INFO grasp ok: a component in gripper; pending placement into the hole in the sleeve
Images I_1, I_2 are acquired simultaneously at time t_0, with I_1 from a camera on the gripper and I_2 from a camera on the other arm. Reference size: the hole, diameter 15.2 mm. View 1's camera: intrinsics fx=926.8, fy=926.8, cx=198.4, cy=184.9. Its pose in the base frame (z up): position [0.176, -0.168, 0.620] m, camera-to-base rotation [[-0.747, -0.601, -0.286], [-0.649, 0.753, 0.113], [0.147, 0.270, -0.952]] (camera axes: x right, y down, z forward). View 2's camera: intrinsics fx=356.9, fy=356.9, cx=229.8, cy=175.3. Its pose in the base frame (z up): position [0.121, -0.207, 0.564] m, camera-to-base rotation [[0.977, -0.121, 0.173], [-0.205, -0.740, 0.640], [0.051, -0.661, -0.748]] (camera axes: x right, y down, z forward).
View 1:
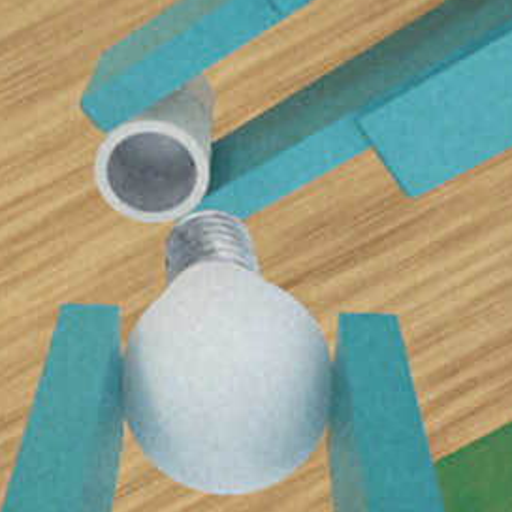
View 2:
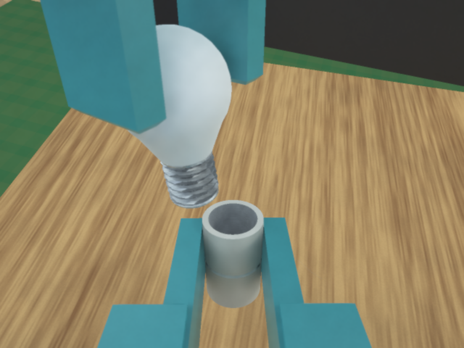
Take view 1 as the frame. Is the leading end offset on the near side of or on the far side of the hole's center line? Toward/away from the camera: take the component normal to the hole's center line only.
Far side

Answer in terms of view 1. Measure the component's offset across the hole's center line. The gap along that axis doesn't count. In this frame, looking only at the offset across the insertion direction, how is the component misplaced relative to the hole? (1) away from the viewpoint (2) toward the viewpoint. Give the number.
1

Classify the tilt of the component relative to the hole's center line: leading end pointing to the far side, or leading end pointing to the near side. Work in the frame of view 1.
Near side

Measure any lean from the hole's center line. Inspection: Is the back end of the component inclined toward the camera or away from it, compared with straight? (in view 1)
The back end is inclined 2.1° away from the camera.

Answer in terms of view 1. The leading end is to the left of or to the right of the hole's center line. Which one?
Right
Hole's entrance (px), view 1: [151, 173]
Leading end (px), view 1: [208, 244]
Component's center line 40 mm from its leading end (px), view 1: [233, 436]
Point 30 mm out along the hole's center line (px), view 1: [132, 274]
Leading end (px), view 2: [195, 193]
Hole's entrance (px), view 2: [232, 218]
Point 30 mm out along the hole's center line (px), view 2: [232, 128]
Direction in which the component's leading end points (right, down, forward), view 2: [0.12, 0.81, 0.58]
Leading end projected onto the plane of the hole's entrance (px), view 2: [197, 228]
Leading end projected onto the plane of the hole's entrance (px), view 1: [210, 205]

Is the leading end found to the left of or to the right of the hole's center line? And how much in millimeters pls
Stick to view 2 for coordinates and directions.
Left, 10.7 mm

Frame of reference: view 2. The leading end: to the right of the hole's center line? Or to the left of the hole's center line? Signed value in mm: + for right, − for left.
-10.7
